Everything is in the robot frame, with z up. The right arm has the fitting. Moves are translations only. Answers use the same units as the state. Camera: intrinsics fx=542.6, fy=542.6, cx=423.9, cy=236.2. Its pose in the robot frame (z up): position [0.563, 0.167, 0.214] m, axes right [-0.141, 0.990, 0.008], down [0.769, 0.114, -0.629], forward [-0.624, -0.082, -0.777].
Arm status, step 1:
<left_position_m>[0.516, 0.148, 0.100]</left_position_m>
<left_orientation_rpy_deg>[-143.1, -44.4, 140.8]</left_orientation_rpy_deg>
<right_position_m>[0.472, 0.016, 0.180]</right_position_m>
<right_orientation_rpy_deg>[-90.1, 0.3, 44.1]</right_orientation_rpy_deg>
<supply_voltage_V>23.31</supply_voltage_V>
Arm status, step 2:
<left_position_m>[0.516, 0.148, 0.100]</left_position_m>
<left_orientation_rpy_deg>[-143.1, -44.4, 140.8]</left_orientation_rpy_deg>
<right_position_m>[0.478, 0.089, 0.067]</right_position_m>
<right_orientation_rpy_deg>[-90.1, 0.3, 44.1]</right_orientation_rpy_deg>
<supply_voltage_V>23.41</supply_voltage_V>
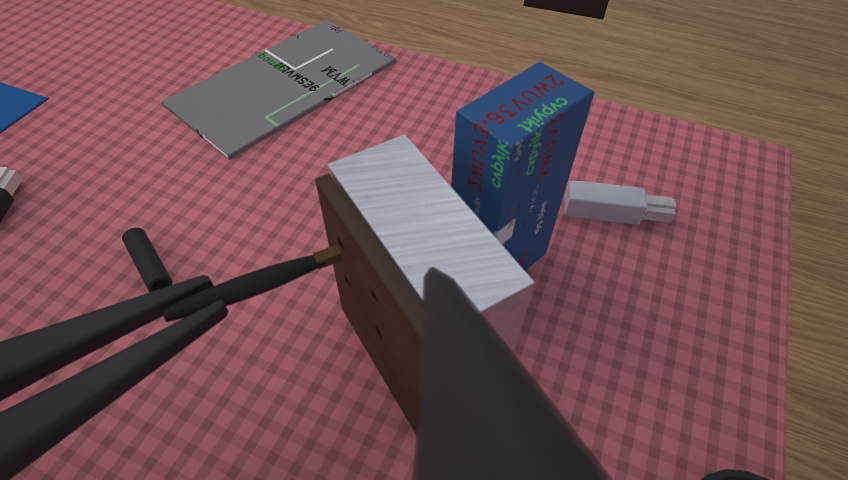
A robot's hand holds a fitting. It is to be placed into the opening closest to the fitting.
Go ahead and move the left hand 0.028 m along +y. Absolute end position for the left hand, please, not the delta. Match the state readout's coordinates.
[0.516, 0.176, 0.100]
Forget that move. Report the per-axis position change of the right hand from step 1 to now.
[0.006, 0.073, -0.113]
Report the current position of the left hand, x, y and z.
[0.516, 0.148, 0.100]
